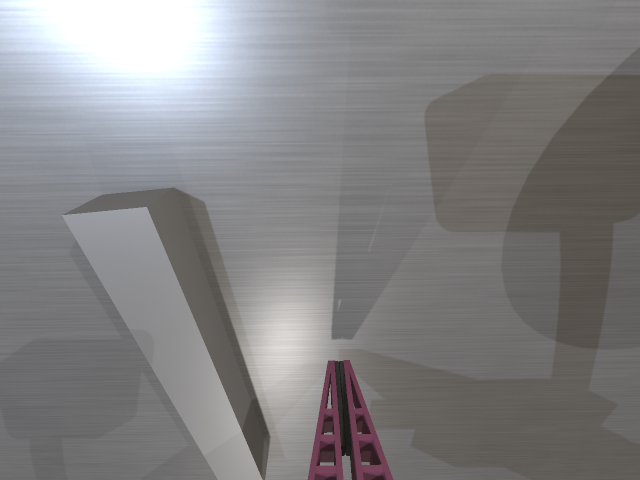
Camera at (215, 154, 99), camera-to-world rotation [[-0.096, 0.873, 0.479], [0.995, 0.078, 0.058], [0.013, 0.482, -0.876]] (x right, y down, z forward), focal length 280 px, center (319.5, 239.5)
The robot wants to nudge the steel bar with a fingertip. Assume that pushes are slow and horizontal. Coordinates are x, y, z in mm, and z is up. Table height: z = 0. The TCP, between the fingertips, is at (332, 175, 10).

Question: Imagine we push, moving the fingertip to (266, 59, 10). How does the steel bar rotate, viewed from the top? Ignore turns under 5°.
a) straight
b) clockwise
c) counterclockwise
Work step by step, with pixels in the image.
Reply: The push goes from (338, 365) to (30, 222).
In the image, it goes mostly left.
The center of mass is at (204, 377).
The push's line passes above the center of mass.
Pushing left, above the center of mass, turns it counterclockwise.
Answer: c
